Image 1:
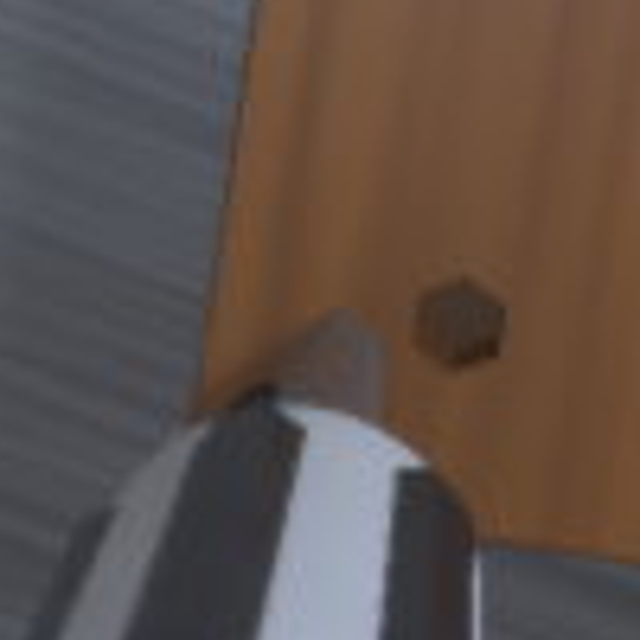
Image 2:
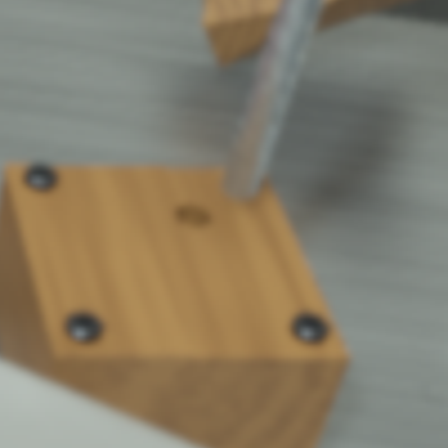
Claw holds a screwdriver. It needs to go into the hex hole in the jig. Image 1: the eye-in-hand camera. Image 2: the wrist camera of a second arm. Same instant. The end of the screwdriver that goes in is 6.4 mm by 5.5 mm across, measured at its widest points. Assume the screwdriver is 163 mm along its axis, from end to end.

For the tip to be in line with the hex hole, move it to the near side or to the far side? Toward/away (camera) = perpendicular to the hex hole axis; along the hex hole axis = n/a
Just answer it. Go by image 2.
near side

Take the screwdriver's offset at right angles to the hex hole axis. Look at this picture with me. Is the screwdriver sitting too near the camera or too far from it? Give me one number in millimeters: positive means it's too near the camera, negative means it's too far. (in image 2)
-5.5 mm

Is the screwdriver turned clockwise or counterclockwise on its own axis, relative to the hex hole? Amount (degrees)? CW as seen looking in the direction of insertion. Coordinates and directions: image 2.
counterclockwise, 10°

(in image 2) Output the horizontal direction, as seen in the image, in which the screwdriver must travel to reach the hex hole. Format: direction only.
left

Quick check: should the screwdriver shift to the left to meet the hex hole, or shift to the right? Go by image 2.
It should shift to the left.

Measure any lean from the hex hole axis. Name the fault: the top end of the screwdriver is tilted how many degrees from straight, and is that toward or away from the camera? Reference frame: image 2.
3 degrees toward the camera

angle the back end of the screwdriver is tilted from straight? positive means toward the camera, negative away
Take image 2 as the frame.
+3°
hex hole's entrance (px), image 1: (458, 325)
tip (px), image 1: (337, 353)
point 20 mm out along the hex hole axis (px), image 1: (454, 385)
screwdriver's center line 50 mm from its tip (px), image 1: (312, 474)
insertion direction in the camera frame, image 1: [0.00, -0.29, 0.96]
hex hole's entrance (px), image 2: (192, 216)
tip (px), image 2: (237, 190)
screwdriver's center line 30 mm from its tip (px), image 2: (284, 50)
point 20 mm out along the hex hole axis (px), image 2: (219, 121)
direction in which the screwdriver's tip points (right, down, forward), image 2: [-0.09, 0.72, 0.69]
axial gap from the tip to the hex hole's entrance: 3.7 mm
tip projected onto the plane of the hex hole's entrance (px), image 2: (232, 207)
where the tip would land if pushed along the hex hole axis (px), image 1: (339, 342)
